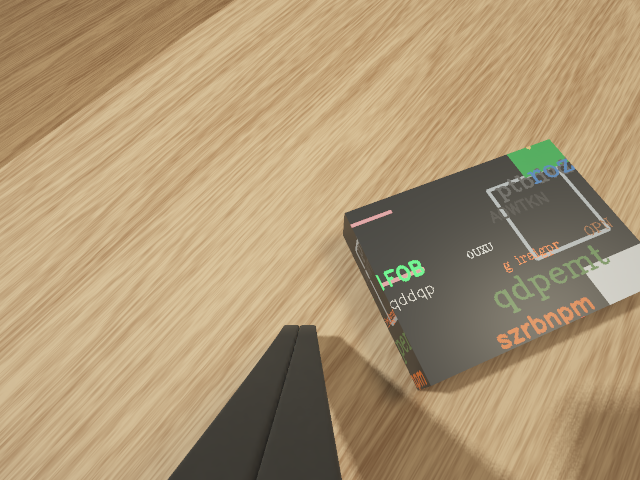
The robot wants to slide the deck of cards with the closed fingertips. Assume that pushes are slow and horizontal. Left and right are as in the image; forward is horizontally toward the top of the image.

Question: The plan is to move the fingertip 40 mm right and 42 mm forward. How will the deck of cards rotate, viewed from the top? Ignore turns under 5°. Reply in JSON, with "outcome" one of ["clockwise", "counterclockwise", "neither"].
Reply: {"outcome": "clockwise"}

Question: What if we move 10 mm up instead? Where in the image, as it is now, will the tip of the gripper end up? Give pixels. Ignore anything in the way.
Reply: (298, 326)
